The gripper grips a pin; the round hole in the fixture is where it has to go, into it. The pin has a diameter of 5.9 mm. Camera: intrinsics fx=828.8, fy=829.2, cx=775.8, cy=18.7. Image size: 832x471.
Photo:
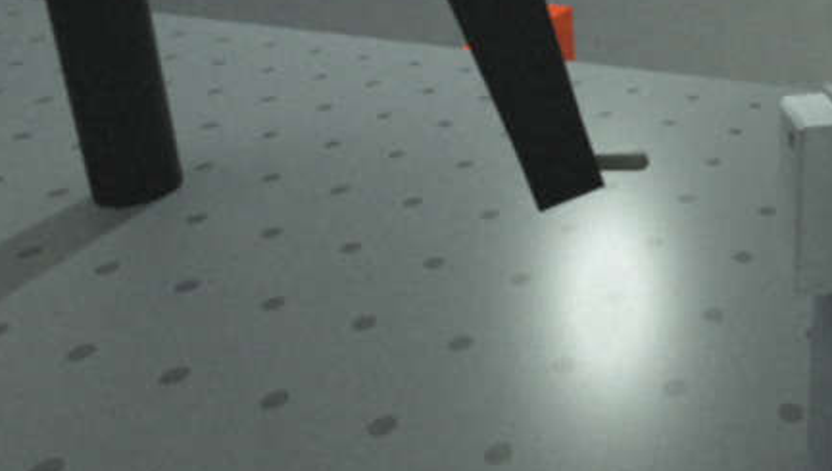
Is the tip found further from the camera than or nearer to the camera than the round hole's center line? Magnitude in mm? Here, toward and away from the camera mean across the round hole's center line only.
Unclear from this view: somewhere between 8.0 mm further and 19.0 mm further. A closer look or another angle would help.
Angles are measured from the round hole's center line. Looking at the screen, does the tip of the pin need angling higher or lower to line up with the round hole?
Higher
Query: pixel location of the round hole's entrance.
(791,141)
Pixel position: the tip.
(648,161)
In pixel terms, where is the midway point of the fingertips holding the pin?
(565,177)
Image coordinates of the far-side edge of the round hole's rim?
(788,142)
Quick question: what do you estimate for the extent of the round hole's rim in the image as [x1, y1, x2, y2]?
[788, 131, 794, 152]
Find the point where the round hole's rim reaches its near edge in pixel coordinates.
(794,141)
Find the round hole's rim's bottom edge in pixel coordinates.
(792,152)
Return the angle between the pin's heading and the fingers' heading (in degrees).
76
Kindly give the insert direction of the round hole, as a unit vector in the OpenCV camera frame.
[0.96, -0.05, 0.26]
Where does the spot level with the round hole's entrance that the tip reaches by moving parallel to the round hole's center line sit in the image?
(784,148)
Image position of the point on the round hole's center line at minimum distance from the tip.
(651,155)
